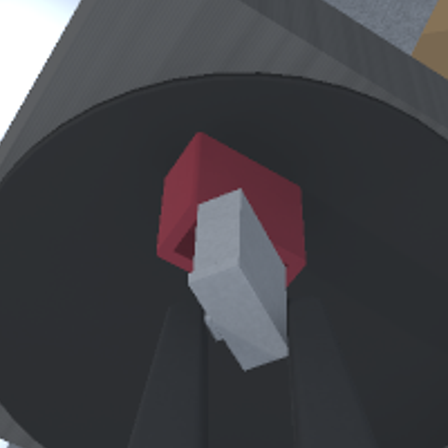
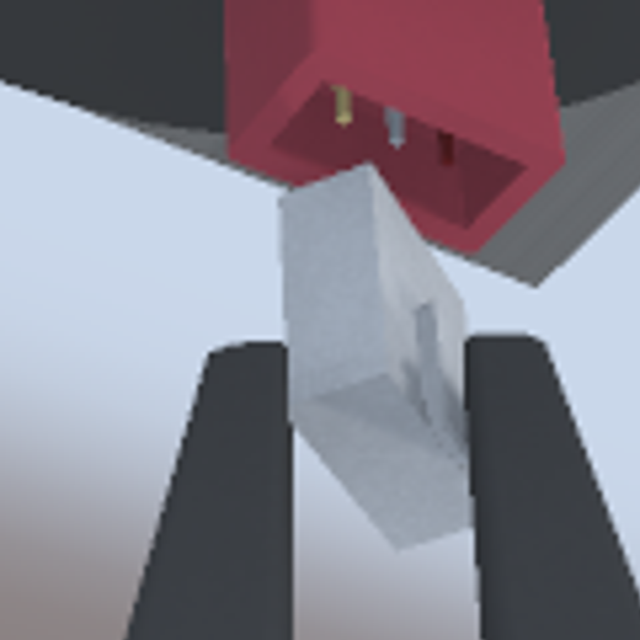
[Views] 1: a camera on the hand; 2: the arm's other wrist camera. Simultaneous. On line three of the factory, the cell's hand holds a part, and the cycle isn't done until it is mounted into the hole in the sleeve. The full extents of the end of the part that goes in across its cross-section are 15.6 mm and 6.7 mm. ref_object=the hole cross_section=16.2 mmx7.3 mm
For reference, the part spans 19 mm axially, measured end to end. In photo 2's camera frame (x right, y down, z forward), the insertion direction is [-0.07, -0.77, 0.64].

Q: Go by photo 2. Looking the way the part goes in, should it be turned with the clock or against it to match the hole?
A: Against it
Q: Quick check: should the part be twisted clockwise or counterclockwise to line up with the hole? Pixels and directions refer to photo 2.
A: counterclockwise
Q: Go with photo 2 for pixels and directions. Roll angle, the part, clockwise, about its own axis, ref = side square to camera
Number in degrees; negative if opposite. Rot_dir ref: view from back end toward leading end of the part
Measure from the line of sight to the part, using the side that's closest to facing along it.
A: -22
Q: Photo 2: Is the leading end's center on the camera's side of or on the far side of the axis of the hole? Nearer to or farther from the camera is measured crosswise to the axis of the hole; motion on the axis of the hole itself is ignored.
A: Far side
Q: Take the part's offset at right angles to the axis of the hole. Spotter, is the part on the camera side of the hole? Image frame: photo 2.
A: No
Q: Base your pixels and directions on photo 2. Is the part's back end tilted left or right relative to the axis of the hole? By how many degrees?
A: 0°
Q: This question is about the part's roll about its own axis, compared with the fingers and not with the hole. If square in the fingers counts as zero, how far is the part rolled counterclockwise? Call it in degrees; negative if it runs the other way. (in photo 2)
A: +24
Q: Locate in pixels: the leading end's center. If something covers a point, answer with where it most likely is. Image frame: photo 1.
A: (242, 235)
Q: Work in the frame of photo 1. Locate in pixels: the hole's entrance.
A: (231, 258)
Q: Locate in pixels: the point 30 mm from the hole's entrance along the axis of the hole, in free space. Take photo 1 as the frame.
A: (228, 395)
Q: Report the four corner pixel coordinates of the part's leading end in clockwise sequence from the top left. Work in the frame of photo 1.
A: (198, 203), (240, 187), (285, 266), (244, 280)
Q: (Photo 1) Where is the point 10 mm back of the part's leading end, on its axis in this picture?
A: (242, 278)
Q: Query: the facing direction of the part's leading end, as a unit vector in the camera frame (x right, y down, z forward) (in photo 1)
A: [-0.01, -0.64, 0.77]
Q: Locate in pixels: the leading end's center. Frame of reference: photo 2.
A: (373, 247)
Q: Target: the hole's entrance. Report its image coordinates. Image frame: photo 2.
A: (398, 157)
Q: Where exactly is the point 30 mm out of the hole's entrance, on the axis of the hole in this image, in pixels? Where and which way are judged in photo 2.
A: (429, 528)
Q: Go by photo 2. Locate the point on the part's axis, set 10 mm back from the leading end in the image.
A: (383, 359)
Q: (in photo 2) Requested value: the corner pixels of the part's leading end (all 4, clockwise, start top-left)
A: (277, 193), (369, 158), (463, 298), (377, 328)
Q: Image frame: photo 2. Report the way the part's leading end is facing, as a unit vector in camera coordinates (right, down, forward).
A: [-0.08, -0.75, 0.65]
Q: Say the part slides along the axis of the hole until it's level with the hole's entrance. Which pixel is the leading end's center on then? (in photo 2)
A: (371, 218)
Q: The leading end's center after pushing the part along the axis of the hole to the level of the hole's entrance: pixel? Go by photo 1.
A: (242, 225)
